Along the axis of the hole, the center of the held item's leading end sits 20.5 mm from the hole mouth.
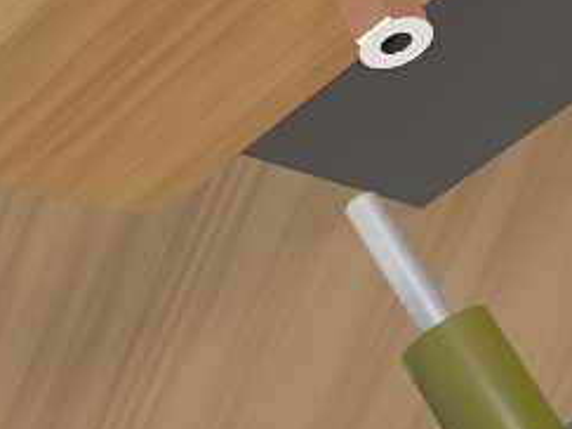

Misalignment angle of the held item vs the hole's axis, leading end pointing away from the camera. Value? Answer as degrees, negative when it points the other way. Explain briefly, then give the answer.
If it were straight, the held item would be seen about 63° from end-on
It's seen about 67° from end-on
Its rear end leans 67 - 63 = 4° further from the camera, so its leading end points nearer to the camera
Answer: -4

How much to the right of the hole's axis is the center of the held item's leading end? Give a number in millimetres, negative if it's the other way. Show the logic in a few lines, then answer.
Leading end at [358, 199], hole at [396, 43]
Gap along the axis ≈ 20.5 mm
Pushed straight in, it lands at [303, 52]
Its miss has a component of 89.6 px to the left
Scale that way ≈ 8.41 px/mm
Offset = 89.6 / 8.41 = 10.7 mm
Answer: -10.7

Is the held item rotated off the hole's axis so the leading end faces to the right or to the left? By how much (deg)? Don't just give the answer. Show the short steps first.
Leading end at [358, 199]
20 mm back along its center line: [454, 351]
If it were straight, that would be at [420, 364]
The difference has a component of 35.8 px to the right
At about 9.84 px/mm, that's 35.8 / 9.84 = 3.6 mm
Its rear end leans asin(3.6 / 20) = 10° that way, so its leading end points to the left
Answer: left, 10°

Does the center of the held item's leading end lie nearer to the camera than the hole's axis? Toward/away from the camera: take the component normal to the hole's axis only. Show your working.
Leading end at [358, 199], hole at [396, 43]
Gap along the axis ≈ 20.5 mm
Pushed straight in, it lands at [303, 52]
Its miss has a component of 25.2 px nearer to the camera
Scale that way ≈ 4.87 px/mm
Offset = 25.2 / 4.87 = 5.2 mm
Answer: yes

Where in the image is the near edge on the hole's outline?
[393, 33]

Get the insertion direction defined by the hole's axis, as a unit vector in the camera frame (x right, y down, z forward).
[-0.35, -0.84, 0.42]

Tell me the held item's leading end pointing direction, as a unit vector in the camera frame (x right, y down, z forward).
[-0.52, -0.78, 0.34]

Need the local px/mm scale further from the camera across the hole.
4.7
